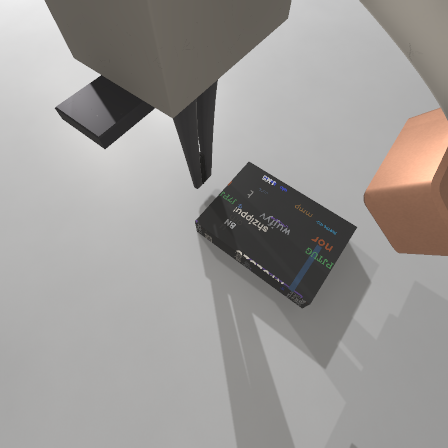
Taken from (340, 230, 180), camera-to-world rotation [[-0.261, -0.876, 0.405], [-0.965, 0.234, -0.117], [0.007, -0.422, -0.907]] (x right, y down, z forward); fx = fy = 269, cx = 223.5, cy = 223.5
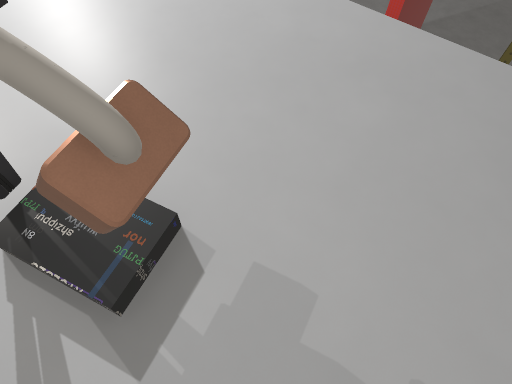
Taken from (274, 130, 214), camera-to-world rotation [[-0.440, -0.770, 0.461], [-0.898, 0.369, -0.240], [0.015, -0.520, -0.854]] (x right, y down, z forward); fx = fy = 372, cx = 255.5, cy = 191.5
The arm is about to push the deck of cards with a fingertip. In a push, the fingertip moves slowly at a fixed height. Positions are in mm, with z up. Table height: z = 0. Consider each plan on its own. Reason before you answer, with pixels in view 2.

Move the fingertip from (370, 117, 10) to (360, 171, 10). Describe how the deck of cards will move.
Center of mass: (88, 231)
Path: (199, 237) to (114, 291)
Looking along the push, its line passes 43 mm left of the center of mass.
Pushing on the left turns it clockwise.
Answer: It slides, and turns clockwise by about 15° (seen from above).

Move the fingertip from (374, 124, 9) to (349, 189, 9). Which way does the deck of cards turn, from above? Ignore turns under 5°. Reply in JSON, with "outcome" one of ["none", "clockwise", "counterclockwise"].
Center of mass: (88, 231)
Path: (185, 236) to (86, 325)
Looking along the push, its line passes 45 mm left of the center of mass.
Pushing on the left turns it clockwise.
Answer: {"outcome": "clockwise"}

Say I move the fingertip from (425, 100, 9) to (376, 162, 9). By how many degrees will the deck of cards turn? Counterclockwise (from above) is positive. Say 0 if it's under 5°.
Center of mass: (88, 231)
Path: (193, 160) to (122, 260)
Looking along the push, its line passes 29 mm left of the center of mass.
Pushing on the left turns it clockwise.
Answer: -39
